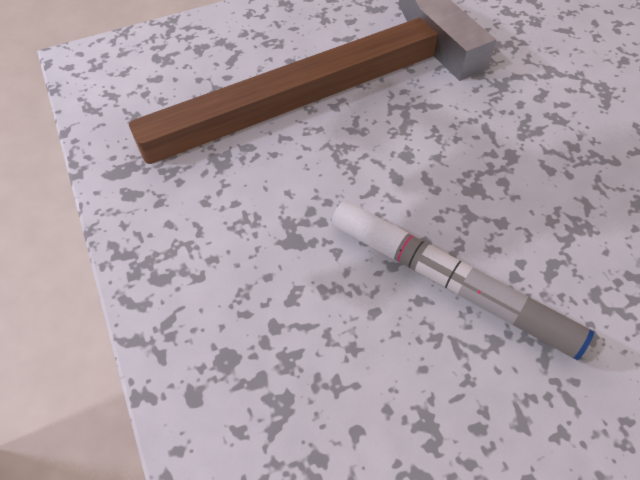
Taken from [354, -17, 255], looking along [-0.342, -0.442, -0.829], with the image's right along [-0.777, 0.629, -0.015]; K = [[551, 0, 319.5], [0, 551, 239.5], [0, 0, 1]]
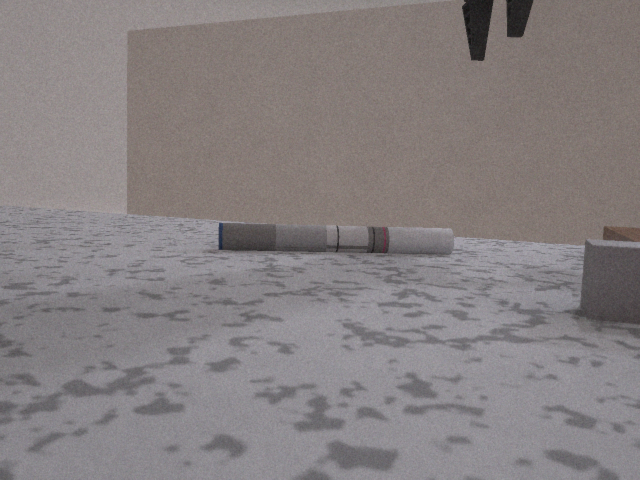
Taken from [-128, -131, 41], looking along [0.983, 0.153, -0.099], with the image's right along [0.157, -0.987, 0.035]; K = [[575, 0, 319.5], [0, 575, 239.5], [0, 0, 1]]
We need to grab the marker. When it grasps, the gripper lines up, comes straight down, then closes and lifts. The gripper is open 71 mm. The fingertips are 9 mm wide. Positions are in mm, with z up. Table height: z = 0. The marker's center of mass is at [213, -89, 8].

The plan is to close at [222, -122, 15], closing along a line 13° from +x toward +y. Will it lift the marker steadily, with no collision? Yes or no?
No
